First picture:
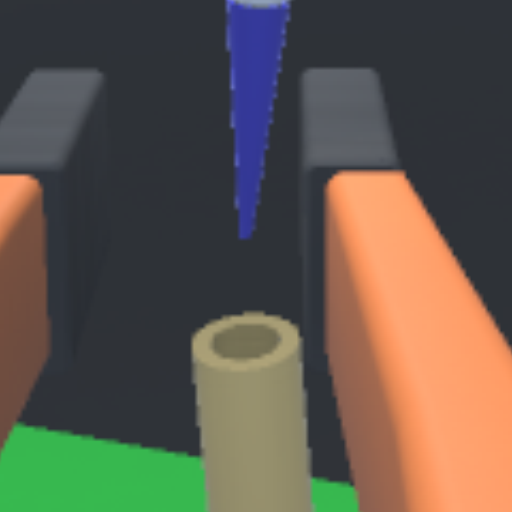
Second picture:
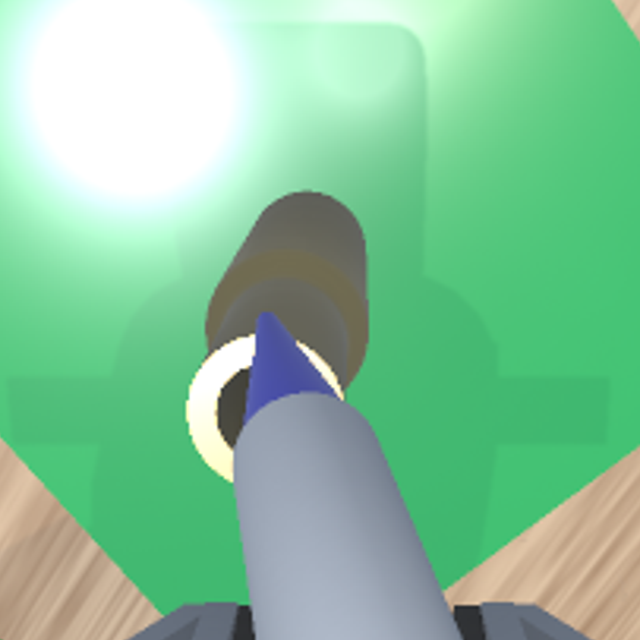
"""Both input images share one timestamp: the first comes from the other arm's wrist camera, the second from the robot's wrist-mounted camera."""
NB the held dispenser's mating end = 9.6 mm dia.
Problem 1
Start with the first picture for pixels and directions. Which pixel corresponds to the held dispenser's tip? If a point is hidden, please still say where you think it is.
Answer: [245, 235]

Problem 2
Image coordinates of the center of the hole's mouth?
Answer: [245, 341]

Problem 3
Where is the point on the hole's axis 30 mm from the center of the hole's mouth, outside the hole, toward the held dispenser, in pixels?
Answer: [230, 162]

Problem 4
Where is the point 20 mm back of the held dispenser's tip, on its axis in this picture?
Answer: [251, 122]

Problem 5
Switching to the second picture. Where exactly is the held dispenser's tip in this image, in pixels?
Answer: [267, 321]

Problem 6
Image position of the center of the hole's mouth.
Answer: [266, 414]

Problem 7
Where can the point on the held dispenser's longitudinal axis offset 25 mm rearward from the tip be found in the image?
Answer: [288, 396]

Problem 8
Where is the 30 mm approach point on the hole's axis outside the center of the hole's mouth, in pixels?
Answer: [246, 491]

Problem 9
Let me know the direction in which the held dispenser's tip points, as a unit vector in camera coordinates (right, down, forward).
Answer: [-0.12, -0.45, 0.89]

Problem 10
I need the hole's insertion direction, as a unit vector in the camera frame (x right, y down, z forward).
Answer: [0.00, -0.38, 0.93]

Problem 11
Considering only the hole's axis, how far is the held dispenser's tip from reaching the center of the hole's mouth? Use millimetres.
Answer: 12.1 mm

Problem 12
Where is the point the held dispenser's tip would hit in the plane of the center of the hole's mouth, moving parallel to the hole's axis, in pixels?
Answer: [273, 301]

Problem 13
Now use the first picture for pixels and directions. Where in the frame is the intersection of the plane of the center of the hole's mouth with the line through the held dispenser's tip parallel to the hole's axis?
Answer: [251, 303]

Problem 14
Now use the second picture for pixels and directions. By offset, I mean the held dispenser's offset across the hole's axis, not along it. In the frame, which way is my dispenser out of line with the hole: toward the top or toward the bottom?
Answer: top

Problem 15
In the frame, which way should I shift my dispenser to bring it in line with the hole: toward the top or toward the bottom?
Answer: bottom

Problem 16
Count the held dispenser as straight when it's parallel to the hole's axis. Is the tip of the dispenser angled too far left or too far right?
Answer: Too far left

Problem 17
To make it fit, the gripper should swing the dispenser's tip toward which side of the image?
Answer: Right

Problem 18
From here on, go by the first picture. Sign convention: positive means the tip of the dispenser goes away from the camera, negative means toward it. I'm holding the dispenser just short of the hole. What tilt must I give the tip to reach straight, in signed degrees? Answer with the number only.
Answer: -4.7

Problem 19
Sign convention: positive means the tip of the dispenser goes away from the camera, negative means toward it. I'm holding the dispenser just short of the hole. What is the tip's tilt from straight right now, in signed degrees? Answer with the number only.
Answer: 4.7

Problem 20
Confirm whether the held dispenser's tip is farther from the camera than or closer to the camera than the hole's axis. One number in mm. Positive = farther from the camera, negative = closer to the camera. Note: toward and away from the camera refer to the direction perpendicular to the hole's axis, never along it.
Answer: 11.8
